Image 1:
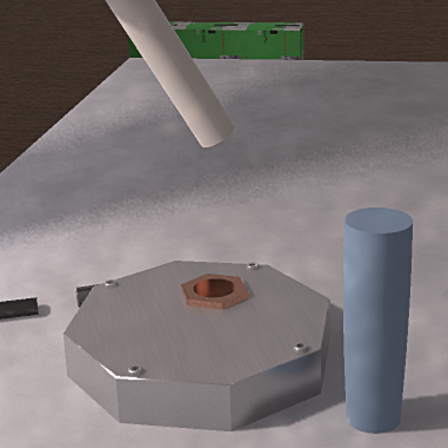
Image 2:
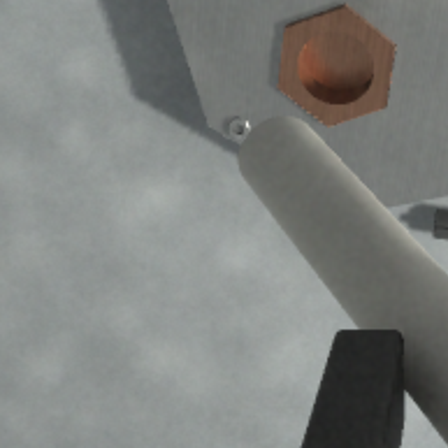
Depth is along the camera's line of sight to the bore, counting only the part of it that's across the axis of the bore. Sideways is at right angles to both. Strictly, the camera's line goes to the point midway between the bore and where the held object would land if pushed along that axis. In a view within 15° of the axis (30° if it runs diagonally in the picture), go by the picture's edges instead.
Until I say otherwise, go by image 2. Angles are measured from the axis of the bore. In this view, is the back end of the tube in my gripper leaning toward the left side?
No
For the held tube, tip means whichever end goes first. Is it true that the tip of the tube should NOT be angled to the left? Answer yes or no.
yes
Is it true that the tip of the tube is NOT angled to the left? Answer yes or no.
no
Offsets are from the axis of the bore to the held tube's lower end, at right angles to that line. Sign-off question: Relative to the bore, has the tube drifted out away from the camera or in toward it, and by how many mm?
In toward the camera, 4 mm
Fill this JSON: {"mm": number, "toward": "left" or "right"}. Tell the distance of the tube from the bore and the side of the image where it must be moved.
{"mm": 5, "toward": "right"}
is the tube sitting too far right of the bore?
no
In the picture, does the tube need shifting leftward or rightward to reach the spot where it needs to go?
It needs shifting rightward.
